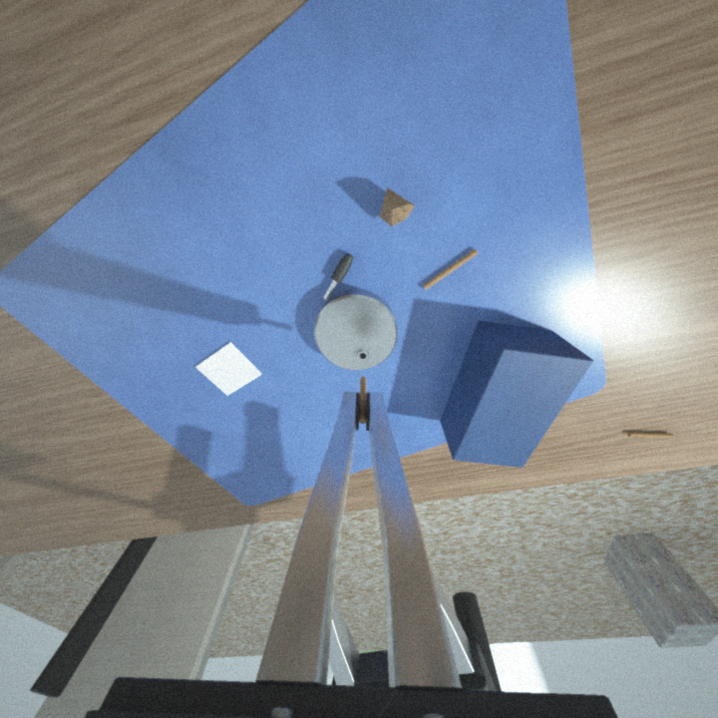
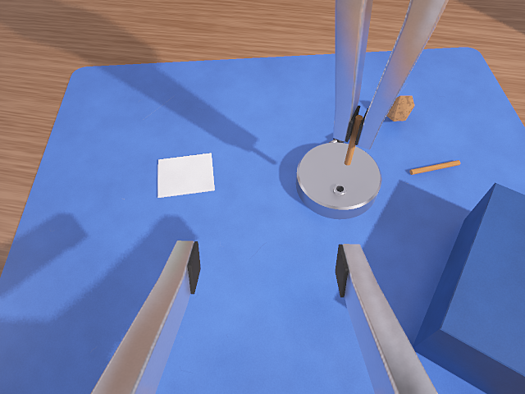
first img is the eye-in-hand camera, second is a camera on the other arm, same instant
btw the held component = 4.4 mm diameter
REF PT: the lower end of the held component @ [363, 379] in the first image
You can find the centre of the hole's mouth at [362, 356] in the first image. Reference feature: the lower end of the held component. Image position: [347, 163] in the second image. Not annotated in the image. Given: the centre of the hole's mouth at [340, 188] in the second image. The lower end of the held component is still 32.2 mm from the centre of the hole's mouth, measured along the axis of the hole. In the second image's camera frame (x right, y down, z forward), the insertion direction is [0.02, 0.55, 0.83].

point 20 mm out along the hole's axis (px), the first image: [362, 369]
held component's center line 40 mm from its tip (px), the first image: [362, 417]
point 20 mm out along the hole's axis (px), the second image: [344, 172]
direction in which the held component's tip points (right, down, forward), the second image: [0.02, 0.55, 0.83]
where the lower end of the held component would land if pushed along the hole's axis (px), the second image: [340, 189]
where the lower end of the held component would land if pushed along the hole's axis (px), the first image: [363, 356]
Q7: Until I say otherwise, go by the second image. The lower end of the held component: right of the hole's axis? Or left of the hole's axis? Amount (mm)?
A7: right, 1 mm
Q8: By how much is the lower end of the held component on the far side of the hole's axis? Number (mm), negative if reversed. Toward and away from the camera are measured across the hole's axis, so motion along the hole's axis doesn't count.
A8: -1
